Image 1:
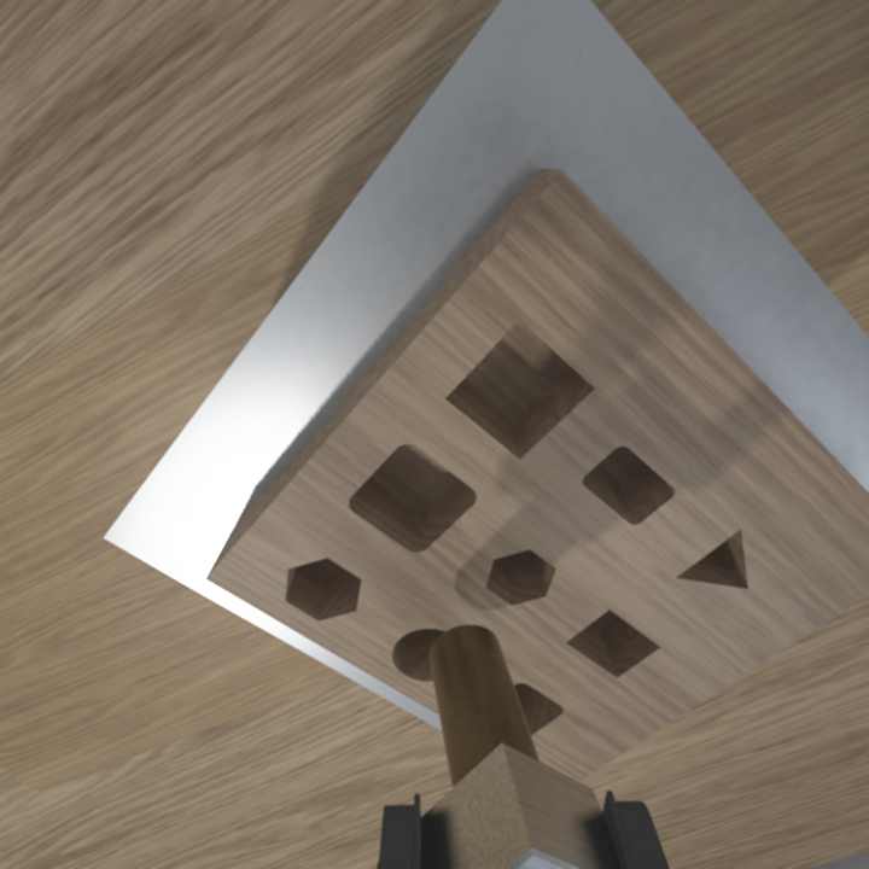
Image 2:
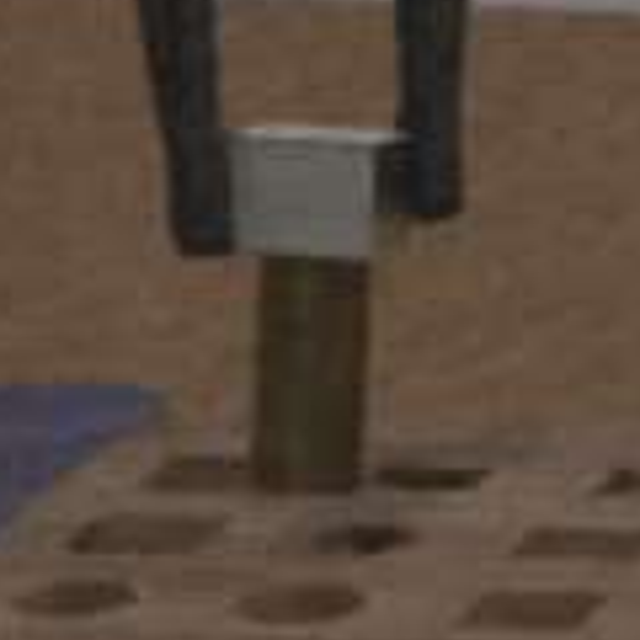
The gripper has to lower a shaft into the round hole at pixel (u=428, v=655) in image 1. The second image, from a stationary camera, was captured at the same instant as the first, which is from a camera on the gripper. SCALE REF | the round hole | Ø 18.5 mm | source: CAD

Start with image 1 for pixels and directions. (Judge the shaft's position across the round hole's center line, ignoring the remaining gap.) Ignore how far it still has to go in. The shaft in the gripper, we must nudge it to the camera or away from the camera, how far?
Away from the camera, 13.9 mm.

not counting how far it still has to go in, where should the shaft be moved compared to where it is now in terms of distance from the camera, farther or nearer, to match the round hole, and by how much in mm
farther, 13.9 mm

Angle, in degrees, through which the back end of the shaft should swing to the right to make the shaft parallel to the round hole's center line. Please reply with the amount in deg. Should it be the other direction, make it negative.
-8

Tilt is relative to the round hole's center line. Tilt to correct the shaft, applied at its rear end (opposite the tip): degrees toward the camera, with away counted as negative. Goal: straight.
-3°

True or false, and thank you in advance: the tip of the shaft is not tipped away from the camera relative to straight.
False
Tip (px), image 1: [464, 653]
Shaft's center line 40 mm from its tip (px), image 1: [514, 846]
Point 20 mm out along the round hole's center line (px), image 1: [428, 728]
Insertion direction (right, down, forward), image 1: [-0.01, -0.44, 0.90]
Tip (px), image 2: [304, 487]
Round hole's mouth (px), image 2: [299, 604]
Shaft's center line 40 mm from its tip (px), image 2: [318, 201]
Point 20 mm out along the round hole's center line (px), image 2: [290, 462]
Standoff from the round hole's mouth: 12.1 mm
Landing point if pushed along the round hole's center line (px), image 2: [309, 571]
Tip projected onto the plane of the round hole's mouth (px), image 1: [461, 613]
